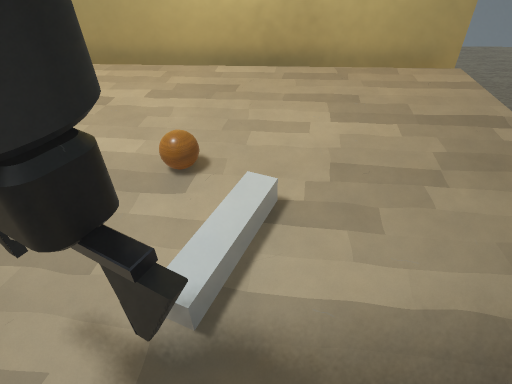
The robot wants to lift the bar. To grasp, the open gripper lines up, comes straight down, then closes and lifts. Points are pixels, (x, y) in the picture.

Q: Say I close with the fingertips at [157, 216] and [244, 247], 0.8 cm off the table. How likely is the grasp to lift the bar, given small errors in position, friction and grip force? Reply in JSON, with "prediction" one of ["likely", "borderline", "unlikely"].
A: {"prediction": "borderline"}
